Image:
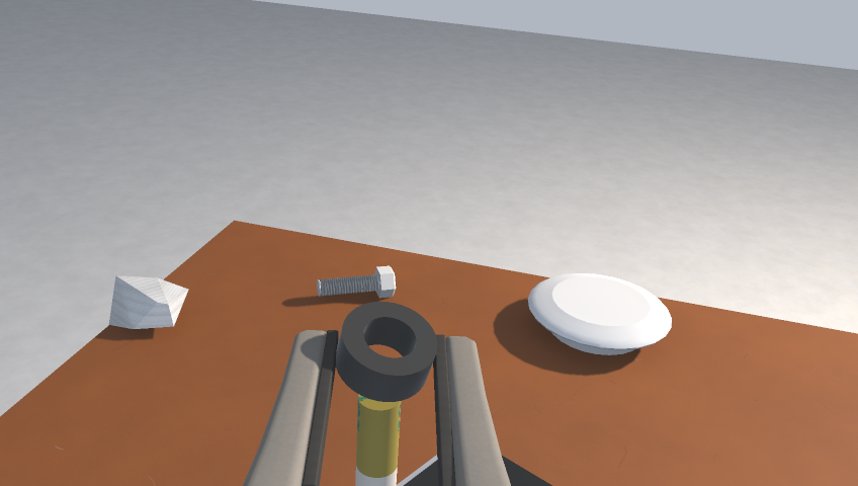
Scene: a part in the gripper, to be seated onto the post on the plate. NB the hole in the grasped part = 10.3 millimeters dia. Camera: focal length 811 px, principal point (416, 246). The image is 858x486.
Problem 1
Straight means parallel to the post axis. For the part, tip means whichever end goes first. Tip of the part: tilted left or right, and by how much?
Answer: Left by 10°

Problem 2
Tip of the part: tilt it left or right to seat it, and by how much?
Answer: Right by 10°

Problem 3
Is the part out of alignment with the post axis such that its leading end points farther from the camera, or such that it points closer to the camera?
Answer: Farther

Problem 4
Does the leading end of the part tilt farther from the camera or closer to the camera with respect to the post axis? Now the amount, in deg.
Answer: Farther, 14°

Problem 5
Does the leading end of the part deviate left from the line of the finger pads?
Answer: Yes

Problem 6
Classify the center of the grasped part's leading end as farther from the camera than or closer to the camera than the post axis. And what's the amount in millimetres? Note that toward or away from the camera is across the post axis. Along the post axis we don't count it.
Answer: Closer, 4.3 mm

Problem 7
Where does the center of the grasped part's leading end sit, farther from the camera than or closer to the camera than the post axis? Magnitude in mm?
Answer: Closer, 4.3 mm

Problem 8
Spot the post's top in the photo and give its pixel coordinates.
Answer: (379, 396)

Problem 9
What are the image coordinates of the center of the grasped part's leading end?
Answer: (381, 364)

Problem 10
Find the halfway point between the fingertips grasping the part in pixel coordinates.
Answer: (385, 341)

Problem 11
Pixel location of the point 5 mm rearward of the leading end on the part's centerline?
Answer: (386, 348)

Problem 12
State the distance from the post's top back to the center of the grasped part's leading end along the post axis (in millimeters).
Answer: 11.1 mm

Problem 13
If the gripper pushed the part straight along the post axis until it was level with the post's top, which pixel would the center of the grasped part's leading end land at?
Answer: (379, 409)
